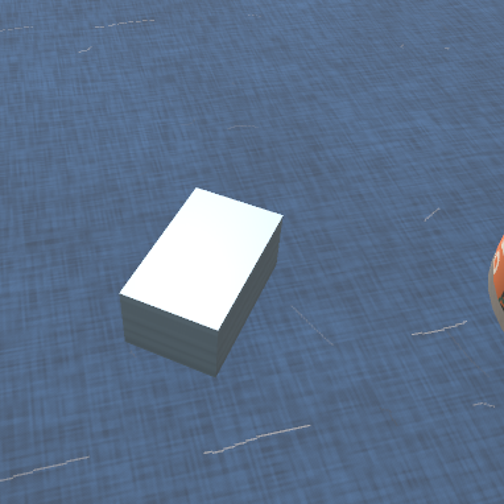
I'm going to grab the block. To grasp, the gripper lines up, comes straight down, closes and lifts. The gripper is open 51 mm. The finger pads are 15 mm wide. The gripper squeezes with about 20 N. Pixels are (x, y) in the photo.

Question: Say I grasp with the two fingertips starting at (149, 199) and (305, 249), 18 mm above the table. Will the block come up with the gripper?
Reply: Yes.
